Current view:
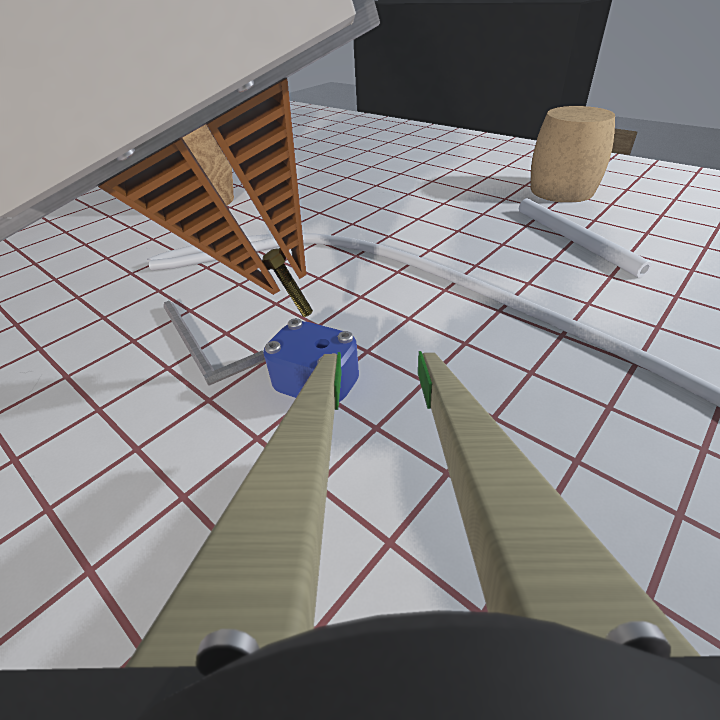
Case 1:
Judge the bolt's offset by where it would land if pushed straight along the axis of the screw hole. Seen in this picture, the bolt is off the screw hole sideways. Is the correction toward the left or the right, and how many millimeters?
Toward the right, 4 mm

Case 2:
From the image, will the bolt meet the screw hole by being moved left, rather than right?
No

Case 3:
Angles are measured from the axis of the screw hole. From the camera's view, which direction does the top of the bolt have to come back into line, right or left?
Right

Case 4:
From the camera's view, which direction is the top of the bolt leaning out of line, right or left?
Left

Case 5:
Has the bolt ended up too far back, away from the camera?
Yes

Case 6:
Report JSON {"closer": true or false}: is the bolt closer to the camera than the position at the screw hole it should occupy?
{"closer": false}

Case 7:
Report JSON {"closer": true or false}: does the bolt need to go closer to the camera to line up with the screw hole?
{"closer": true}
